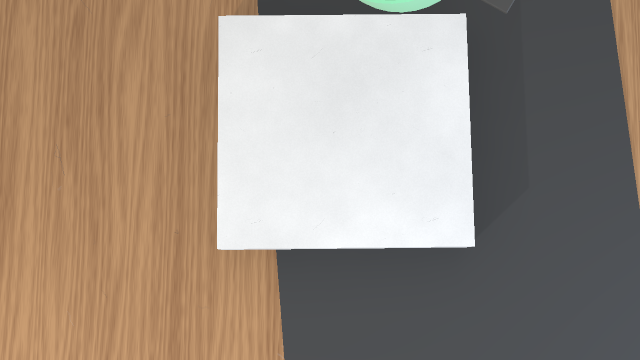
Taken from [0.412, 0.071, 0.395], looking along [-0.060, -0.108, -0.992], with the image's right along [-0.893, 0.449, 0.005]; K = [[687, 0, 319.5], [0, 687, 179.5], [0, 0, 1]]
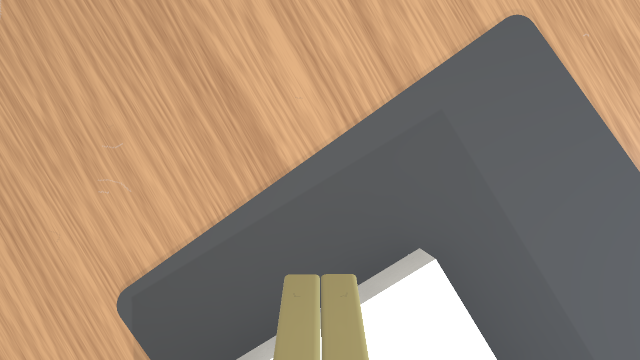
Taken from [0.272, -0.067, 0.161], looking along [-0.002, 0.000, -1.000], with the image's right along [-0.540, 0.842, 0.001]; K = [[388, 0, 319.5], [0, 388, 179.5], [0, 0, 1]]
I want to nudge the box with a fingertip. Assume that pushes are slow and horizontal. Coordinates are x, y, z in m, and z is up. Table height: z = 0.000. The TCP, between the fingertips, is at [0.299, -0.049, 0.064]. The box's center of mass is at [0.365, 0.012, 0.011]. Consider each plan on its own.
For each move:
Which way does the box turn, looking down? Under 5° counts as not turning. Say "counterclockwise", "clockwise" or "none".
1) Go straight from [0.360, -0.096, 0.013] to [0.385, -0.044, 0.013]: counterclockwise
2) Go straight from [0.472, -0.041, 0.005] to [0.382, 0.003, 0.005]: none
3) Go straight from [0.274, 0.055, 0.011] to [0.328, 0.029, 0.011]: none
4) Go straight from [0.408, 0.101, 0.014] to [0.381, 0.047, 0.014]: none
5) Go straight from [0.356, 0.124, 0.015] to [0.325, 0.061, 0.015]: counterclockwise
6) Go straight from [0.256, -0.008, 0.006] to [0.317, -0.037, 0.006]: counterclockwise
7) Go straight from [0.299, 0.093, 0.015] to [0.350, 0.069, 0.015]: clockwise
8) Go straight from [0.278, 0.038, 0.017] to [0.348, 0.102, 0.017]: clockwise
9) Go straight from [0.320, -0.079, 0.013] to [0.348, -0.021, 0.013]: none
